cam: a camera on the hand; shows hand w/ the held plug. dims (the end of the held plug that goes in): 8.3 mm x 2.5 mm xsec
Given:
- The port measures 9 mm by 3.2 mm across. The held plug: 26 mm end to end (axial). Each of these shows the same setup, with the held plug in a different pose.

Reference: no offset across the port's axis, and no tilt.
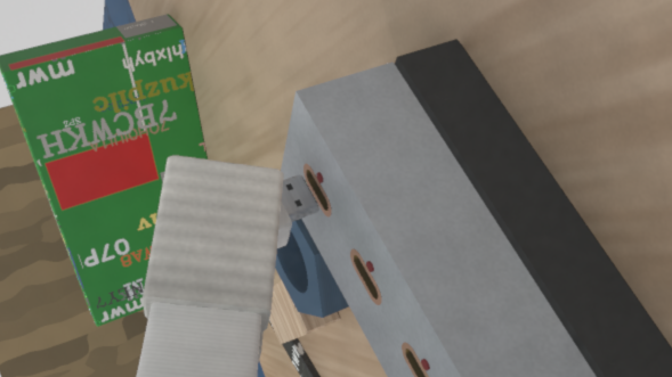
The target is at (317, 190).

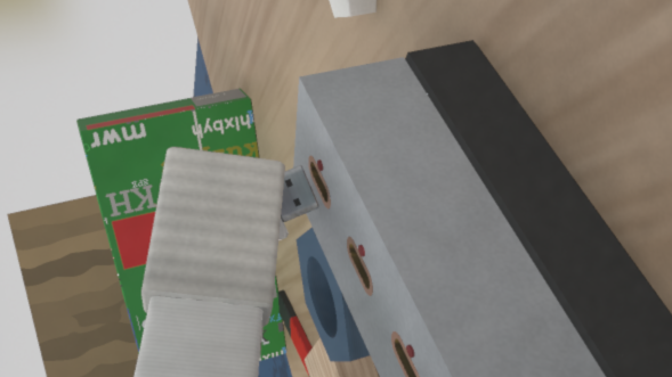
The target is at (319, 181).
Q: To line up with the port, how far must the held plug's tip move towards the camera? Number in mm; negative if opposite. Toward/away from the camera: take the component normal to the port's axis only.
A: -1
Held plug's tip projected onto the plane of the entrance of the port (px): (321, 183)
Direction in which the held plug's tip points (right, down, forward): [0.92, -0.39, 0.01]

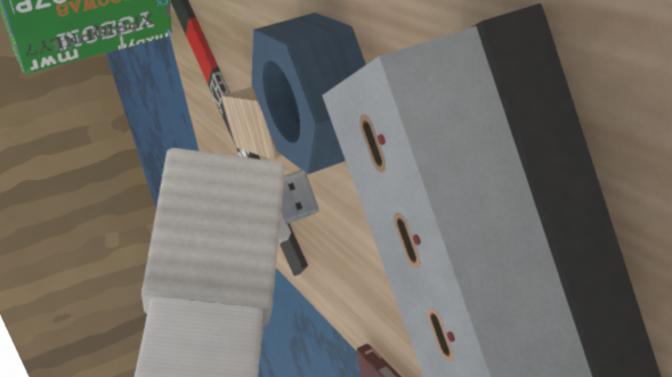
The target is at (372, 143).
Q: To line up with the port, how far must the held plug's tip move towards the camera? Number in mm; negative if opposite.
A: 0
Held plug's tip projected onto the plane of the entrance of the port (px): (379, 165)
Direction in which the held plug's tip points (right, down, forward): [0.92, -0.36, 0.16]

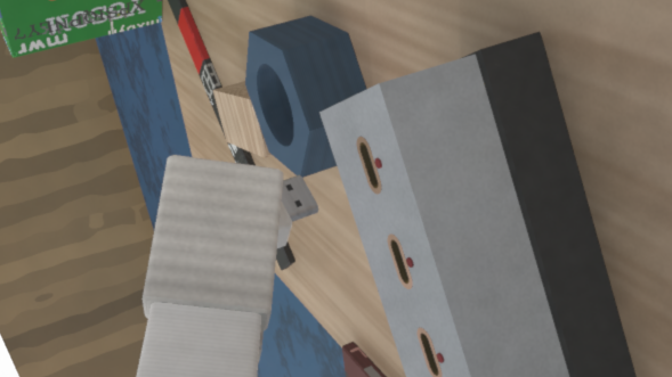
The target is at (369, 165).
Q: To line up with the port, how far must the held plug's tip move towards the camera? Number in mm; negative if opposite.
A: 3
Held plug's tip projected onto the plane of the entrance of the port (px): (365, 173)
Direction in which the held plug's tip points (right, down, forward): [0.87, -0.34, 0.36]

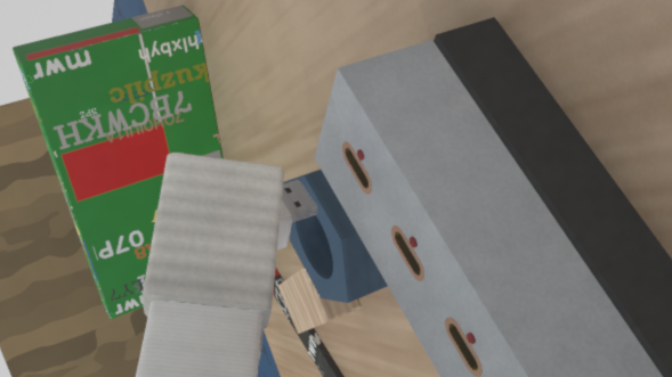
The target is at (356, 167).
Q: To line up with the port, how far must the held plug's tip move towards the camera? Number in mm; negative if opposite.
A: 4
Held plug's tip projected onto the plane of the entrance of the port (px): (352, 180)
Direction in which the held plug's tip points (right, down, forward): [0.85, -0.31, 0.42]

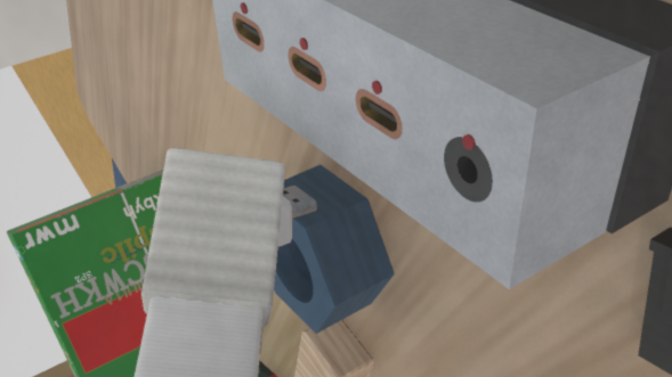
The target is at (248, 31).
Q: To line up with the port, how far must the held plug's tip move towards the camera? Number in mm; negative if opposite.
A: -2
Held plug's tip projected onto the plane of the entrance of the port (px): (314, 193)
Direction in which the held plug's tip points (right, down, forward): [0.81, -0.31, 0.49]

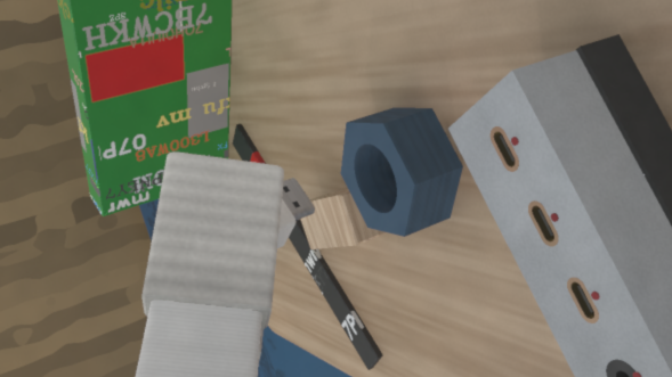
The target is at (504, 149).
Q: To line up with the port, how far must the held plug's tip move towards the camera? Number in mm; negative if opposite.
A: -6
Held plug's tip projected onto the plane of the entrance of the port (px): (514, 121)
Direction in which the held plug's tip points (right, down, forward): [0.78, -0.33, 0.53]

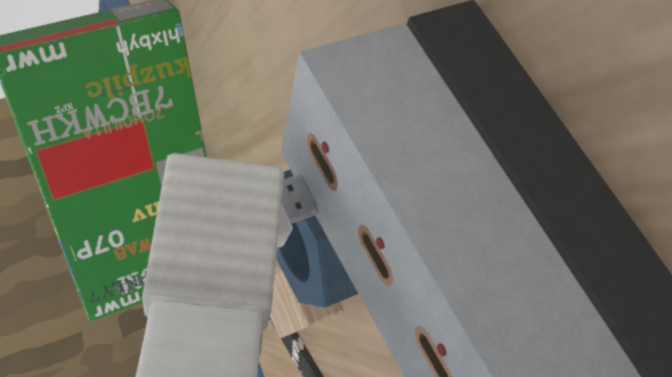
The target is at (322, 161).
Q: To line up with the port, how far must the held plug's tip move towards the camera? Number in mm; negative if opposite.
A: 11
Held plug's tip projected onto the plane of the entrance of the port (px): (310, 193)
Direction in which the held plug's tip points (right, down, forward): [0.88, -0.33, 0.35]
